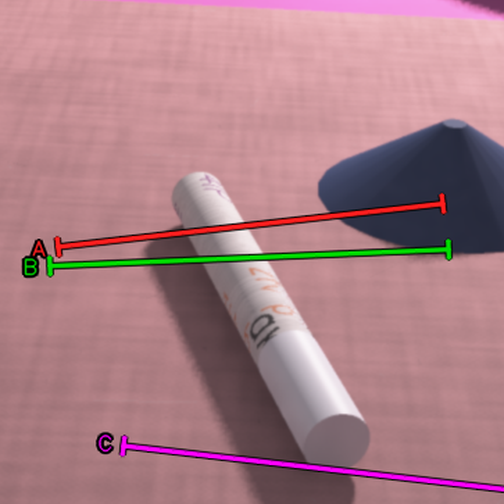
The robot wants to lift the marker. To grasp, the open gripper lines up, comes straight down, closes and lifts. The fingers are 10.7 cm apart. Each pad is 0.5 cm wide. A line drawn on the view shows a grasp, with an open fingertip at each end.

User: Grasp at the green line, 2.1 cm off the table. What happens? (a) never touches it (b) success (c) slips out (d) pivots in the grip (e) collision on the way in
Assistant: a
